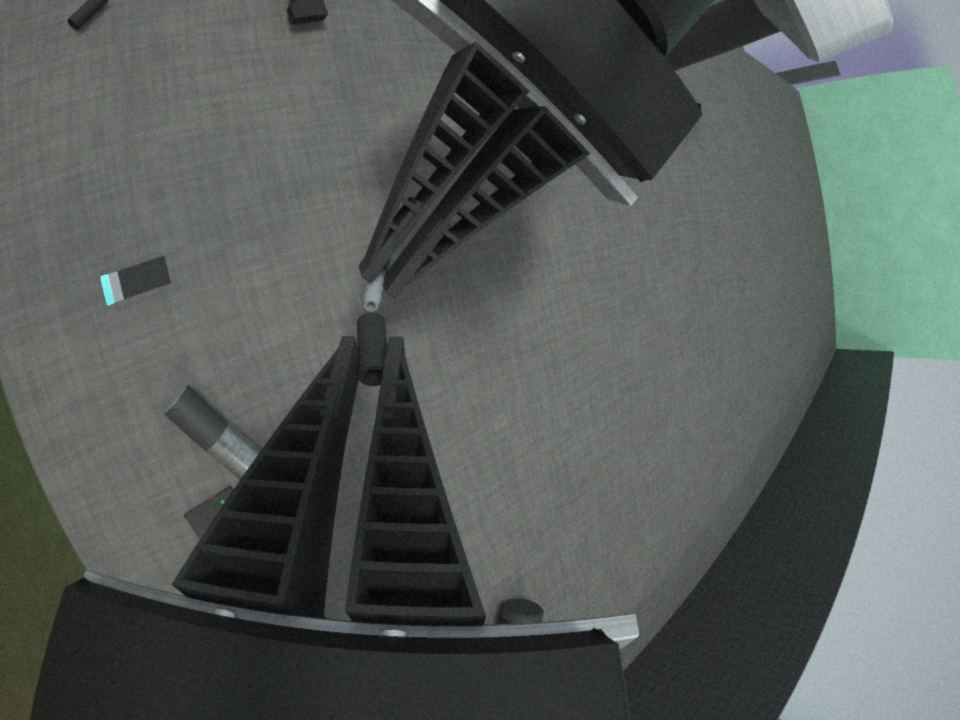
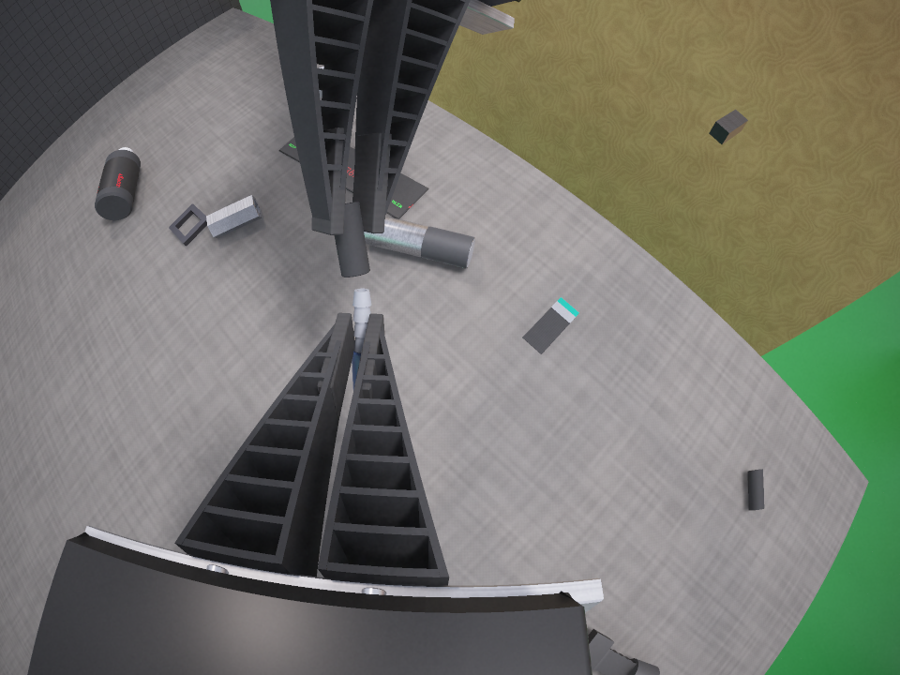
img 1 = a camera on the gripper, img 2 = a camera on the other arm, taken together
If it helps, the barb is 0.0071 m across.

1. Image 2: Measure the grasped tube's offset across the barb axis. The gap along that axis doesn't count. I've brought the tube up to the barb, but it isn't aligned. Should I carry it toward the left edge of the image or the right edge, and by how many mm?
The right edge, 2 mm
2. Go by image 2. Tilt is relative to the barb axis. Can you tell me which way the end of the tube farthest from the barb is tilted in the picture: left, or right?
Left
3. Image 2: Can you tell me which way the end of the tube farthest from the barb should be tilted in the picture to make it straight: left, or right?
Right
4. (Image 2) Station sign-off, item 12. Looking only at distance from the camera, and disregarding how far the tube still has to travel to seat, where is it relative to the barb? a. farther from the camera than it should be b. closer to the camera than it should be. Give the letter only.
a
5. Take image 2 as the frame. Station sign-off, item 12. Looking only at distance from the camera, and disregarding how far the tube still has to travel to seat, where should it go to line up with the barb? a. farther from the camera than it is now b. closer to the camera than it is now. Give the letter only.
b
